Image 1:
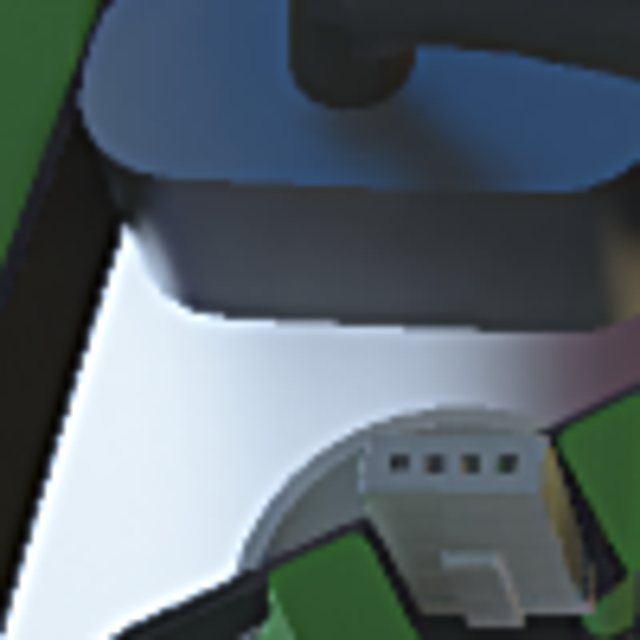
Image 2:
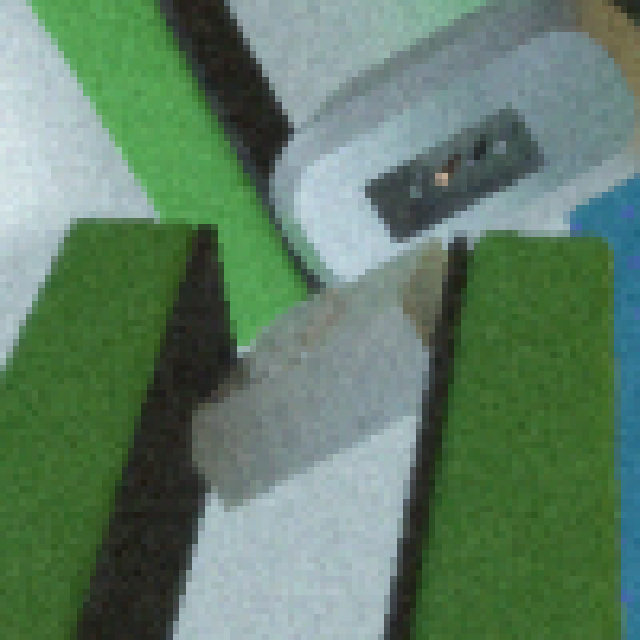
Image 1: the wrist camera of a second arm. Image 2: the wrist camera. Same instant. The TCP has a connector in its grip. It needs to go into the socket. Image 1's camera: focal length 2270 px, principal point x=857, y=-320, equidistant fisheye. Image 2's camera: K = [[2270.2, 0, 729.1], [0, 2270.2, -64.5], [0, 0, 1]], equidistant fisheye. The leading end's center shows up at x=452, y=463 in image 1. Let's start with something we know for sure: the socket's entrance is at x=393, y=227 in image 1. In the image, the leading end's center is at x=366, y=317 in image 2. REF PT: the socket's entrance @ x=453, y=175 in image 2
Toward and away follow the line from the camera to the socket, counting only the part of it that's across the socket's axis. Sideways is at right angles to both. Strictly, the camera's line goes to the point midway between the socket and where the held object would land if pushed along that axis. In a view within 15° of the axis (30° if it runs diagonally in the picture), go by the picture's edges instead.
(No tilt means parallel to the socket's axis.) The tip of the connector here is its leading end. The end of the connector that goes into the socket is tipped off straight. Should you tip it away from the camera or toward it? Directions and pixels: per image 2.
toward

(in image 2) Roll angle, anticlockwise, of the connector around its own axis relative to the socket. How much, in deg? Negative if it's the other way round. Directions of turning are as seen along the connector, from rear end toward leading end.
0

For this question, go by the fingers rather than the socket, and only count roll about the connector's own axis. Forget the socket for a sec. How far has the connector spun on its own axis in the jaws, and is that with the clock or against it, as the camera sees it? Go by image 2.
31 degrees against the clock

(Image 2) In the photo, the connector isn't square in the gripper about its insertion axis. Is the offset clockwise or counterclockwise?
Counterclockwise
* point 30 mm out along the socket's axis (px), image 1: x=455, y=467
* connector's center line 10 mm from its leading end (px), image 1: x=480, y=532
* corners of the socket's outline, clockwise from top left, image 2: x=359, y=186, x=512, y=102, x=549, y=164, x=397, y=246
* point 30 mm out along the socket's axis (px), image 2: x=366, y=319
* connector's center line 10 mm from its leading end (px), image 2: x=337, y=366
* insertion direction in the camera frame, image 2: [0.06, -0.19, 0.98]
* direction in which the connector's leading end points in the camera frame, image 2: [0.01, -0.11, 0.99]
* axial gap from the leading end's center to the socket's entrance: 29.5 mm
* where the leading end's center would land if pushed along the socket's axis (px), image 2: x=452, y=176
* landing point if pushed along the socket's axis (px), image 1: x=391, y=227
